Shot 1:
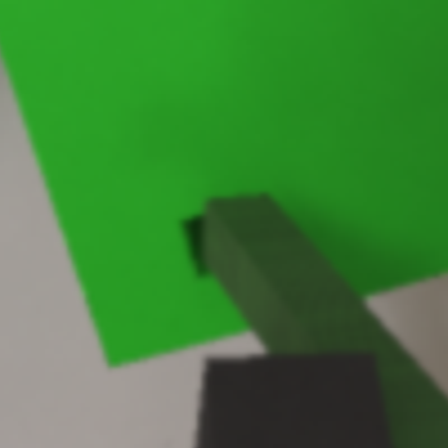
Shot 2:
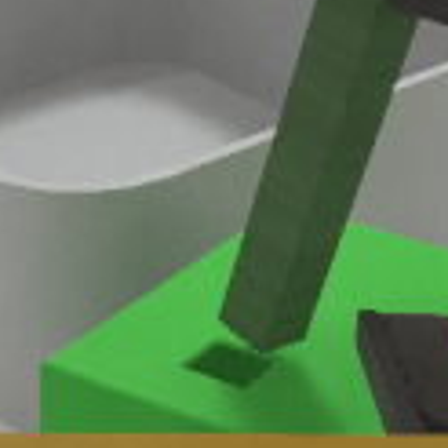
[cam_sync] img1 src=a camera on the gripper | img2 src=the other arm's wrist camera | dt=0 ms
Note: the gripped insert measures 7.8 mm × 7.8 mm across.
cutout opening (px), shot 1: (224, 242)
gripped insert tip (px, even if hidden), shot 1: (234, 224)
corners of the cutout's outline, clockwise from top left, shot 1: (181, 222), (249, 203), (265, 261), (199, 279)
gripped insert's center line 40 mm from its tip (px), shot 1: (359, 385)
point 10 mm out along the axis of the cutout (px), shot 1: (233, 283)
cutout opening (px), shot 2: (230, 362)
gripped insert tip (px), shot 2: (259, 333)
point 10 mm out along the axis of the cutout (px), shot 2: (236, 288)
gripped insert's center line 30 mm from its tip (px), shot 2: (334, 108)
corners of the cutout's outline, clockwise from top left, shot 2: (183, 365), (217, 339), (276, 359), (243, 386)
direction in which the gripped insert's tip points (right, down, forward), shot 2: [-0.22, 0.81, 0.54]
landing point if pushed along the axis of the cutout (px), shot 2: (257, 355)
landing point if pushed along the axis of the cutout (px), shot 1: (231, 212)
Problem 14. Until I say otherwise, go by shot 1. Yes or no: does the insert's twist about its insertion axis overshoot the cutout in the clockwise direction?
Yes
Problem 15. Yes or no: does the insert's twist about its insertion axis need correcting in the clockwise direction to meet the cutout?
No
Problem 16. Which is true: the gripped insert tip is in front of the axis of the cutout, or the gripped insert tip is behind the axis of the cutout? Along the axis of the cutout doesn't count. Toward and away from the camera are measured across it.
in front
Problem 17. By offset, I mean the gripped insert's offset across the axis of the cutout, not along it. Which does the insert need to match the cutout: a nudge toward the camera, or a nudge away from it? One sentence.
It needs a nudge away from the camera.
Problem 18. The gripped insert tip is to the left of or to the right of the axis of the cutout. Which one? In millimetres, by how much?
right, 1.6 mm
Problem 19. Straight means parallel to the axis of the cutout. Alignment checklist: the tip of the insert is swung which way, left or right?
left
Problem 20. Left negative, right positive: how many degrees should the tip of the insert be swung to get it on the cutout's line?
11°
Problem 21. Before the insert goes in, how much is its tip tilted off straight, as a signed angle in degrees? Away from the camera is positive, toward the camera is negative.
+2°
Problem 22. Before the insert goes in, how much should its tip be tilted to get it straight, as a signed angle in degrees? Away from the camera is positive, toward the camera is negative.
-2°
